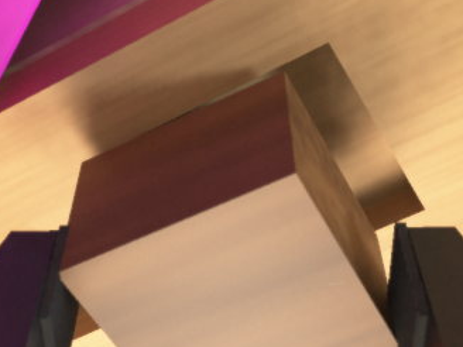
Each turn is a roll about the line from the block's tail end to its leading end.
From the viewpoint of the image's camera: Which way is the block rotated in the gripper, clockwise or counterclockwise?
Counterclockwise
